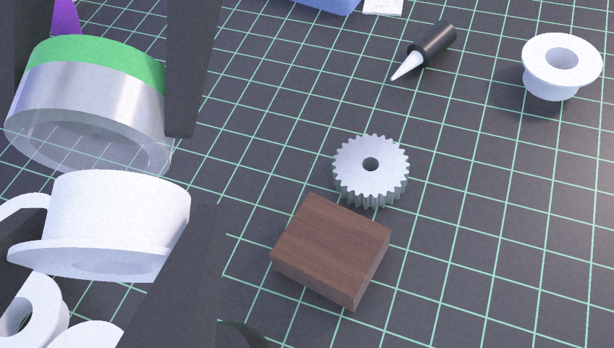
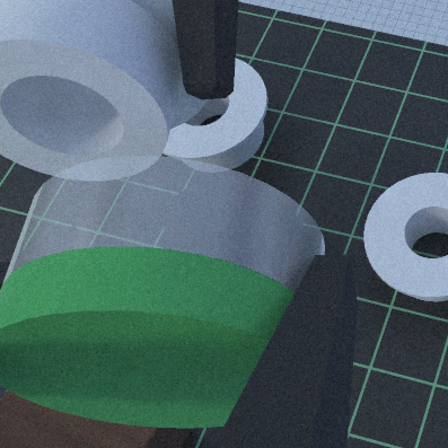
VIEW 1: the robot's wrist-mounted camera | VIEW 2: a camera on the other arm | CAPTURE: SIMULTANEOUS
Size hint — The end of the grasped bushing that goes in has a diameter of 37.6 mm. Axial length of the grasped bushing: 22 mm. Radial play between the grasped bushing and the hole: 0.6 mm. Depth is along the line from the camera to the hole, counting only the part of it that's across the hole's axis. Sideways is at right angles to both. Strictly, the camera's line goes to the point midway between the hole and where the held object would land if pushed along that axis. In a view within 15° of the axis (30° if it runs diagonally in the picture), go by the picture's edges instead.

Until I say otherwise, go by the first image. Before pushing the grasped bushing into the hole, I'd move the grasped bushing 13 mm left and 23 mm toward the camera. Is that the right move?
No. That move goes the wrong way. Tilt the grasped bushing's back end 4 degrees left and 2 degrees toward the camera, pivoting on its leading end. Shift the grasped bushing 13 mm left and 23 mm away from the camera. Then push it straight in.
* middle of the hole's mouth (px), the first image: [91, 151]
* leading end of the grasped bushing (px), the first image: [125, 193]
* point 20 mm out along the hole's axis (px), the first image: [76, 205]
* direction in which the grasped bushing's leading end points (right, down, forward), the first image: [0.00, -0.93, 0.38]
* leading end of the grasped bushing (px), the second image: [63, 117]
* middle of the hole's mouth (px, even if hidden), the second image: [186, 240]
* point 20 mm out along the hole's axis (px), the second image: [203, 160]
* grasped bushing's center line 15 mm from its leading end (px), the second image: [83, 66]
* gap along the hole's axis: 21 mm
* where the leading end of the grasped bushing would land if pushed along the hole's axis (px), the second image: [31, 208]
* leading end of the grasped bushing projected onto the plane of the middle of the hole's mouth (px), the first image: [140, 131]
